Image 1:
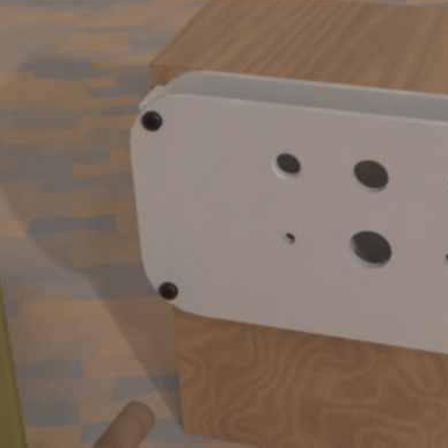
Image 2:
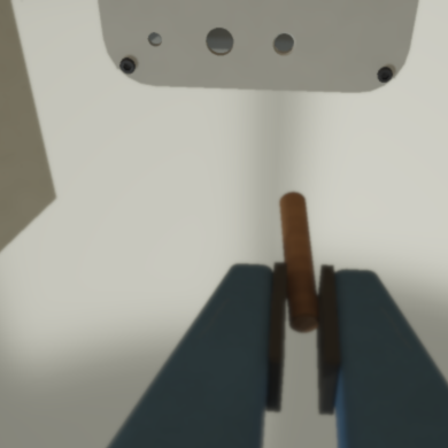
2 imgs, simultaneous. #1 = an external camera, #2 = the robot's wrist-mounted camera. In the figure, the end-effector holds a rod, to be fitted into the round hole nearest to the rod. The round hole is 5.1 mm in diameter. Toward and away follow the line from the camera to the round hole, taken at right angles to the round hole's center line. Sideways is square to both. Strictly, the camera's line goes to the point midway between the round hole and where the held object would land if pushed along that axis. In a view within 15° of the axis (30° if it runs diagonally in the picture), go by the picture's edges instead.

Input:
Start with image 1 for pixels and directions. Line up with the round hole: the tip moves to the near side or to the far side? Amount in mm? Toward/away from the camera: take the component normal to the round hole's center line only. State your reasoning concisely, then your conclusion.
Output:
Image 1: tip at (140, 414), round hole at (286, 166)
Image 2: tip at (292, 200), round hole at (284, 44)
Let g be the gap along the axis, d the offset away from image 1's camera, and s the offset to the right in image 1
s ≈ 0.4 mm
In image 1 it looks 40.1 mm out along the axis: 0.56 g + 0.83 d = 40.1
In image 2 it looks 25.6 mm out along the axis: 0.37 g - 0.77 d - 0.52 s = 25.6
Solving: g = 70.8 mm, d = 0.5 mm
Answer: 0.5 mm to the near side
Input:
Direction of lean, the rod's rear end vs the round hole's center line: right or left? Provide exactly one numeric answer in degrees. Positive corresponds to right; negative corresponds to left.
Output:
-6
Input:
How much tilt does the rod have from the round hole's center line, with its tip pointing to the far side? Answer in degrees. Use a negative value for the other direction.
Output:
5
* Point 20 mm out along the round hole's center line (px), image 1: (253, 221)
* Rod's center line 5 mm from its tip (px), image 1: (124, 435)
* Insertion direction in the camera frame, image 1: [0.26, -0.46, 0.85]
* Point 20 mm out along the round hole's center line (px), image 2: (286, 79)
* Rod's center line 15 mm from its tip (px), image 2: (298, 261)
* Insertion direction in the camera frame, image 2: [-0.01, -0.72, 0.70]
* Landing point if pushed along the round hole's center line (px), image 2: (284, 40)
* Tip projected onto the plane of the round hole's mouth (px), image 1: (286, 170)
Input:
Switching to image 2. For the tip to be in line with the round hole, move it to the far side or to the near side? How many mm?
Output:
0.9 mm to the far side
